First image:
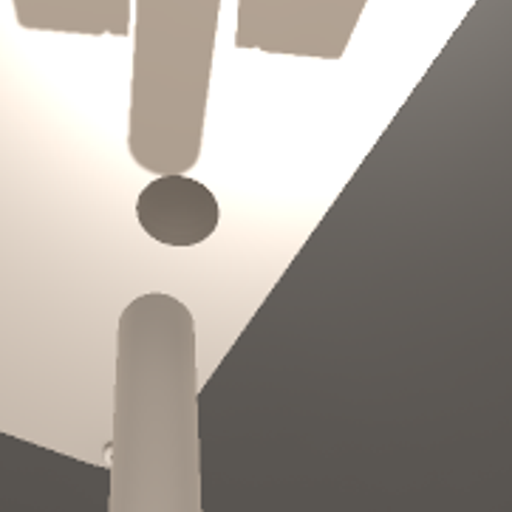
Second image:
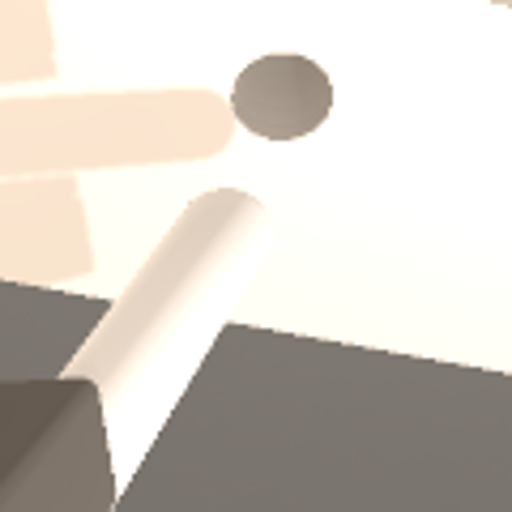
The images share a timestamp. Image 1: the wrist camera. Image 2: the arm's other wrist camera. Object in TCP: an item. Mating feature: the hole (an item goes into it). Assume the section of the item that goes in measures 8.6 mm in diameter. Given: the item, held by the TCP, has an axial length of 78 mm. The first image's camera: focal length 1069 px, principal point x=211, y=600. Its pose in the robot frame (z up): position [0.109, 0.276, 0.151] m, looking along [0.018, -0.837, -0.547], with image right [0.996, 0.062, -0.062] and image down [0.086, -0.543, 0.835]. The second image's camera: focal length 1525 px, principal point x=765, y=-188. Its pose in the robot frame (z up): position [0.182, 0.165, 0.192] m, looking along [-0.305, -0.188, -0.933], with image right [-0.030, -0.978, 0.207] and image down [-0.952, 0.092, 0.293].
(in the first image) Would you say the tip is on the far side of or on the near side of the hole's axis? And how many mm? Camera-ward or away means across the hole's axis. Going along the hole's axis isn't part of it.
2.8 mm to the near side
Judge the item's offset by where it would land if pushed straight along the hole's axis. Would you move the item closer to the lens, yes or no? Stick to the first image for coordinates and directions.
No
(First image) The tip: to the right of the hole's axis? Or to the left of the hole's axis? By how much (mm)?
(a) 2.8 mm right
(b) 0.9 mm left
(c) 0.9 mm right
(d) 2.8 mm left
b
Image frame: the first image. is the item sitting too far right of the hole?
no
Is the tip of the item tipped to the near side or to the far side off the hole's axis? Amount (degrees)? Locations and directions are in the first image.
11° to the far side
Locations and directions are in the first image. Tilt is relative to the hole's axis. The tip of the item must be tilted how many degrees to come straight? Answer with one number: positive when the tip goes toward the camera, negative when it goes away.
+11°
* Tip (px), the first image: x=156, y=323
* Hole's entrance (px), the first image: x=177, y=212
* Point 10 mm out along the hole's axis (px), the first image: x=171, y=263
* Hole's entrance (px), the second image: x=282, y=97
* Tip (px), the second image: x=229, y=225
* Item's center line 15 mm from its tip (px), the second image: x=171, y=312
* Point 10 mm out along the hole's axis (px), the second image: x=274, y=142
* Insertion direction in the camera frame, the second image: [-0.21, -0.29, 0.93]
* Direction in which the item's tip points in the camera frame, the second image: [-0.01, -0.23, 0.97]
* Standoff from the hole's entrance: 23.8 mm
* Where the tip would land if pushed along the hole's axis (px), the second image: x=256, y=105
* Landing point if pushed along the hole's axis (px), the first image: x=173, y=192
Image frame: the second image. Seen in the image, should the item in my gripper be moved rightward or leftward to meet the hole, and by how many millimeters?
Rightward, 2.5 mm
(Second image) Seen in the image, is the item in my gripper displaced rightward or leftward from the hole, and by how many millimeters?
Leftward, 2.5 mm
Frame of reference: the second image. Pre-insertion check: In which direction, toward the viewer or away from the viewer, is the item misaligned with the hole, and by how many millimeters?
Away from the viewer, 1.5 mm
